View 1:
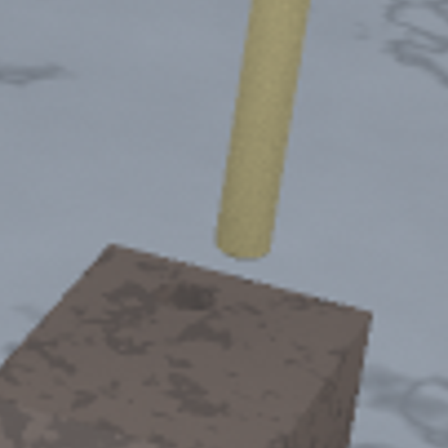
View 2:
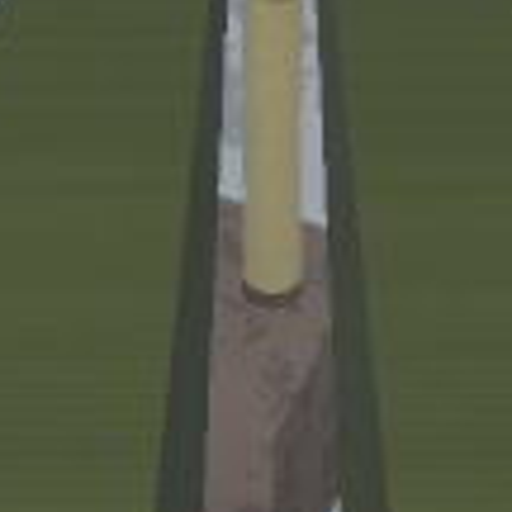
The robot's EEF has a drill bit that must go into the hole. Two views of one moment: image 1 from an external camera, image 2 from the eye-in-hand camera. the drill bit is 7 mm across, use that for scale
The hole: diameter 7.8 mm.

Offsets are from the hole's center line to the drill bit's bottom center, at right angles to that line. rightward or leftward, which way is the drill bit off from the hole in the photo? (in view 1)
rightward

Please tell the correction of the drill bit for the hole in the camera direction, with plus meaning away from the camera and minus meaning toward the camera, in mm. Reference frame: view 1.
-1.0 mm

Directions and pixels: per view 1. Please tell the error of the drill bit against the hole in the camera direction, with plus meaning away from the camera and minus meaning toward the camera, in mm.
+1.0 mm

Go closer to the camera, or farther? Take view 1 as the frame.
Closer.
